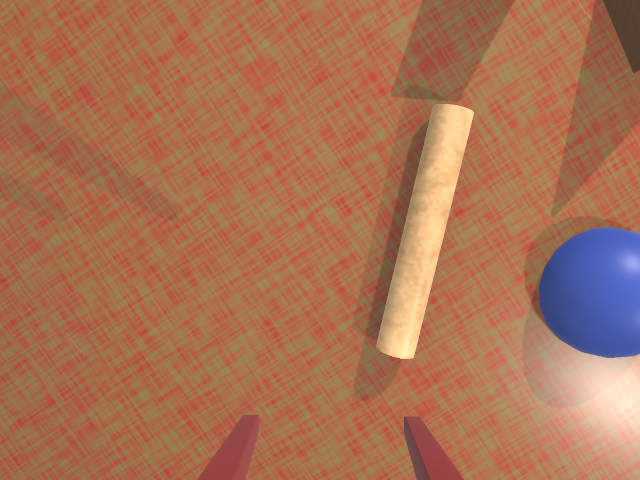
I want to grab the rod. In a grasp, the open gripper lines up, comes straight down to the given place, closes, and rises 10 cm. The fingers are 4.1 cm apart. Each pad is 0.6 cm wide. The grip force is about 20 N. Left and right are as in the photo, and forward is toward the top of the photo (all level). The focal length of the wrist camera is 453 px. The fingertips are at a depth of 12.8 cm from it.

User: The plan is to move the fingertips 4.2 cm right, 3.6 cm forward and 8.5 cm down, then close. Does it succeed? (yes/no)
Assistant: yes
